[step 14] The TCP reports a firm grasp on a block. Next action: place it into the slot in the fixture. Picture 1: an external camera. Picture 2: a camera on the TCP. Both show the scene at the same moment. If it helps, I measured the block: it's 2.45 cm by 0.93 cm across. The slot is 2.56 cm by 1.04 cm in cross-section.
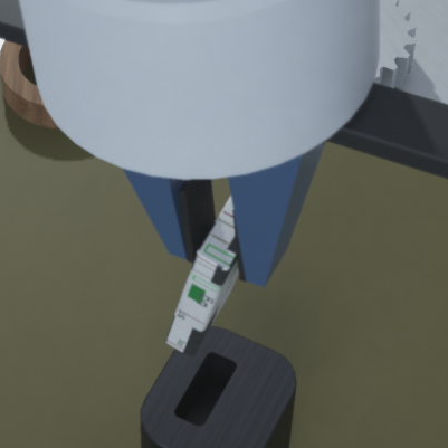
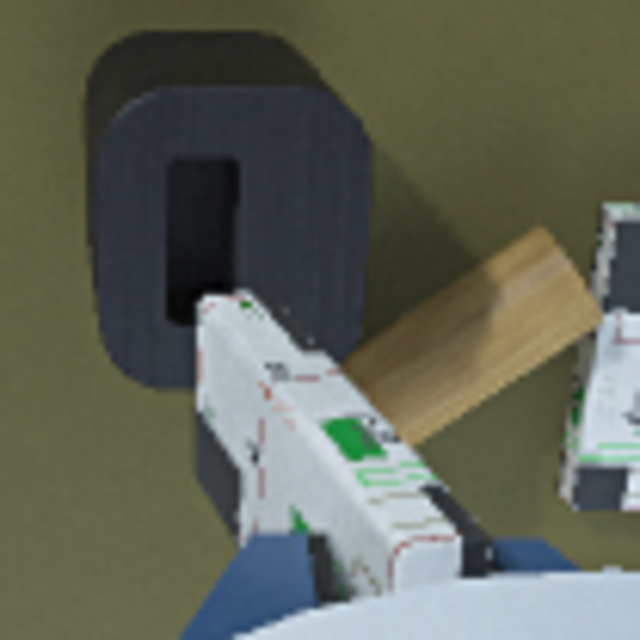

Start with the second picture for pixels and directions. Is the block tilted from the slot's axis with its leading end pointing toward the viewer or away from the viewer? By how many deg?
Toward, 7.1°

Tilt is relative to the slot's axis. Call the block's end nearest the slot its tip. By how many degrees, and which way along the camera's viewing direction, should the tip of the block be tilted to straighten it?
7.1° away from the camera

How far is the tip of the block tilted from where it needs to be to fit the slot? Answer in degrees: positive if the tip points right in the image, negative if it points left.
-9.5°

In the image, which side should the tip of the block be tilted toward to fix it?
Right

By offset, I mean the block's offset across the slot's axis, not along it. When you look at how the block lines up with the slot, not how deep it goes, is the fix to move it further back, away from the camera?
No

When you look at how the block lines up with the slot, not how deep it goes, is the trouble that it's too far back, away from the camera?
Yes

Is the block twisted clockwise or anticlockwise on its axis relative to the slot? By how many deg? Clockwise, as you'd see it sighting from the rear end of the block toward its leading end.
Clockwise, 0.3°
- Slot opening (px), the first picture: (205, 388)
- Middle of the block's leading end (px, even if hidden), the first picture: (198, 316)
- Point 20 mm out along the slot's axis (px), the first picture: (206, 355)
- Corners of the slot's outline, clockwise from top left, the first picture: (209, 350), (239, 363), (202, 428), (171, 414)
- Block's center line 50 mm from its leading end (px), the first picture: (228, 239)
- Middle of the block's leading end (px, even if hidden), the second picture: (231, 386)
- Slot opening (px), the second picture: (202, 242)
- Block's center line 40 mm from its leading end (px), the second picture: (357, 556)
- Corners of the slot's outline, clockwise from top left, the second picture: (167, 156), (239, 155), (234, 324), (165, 325)
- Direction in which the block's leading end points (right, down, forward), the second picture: [-0.31, -0.47, 0.83]
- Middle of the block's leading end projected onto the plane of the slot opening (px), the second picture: (193, 268)
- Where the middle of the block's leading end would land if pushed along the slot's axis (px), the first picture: (196, 396)

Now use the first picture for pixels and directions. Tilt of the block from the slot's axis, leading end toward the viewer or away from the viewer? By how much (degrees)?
Away, 8.2°
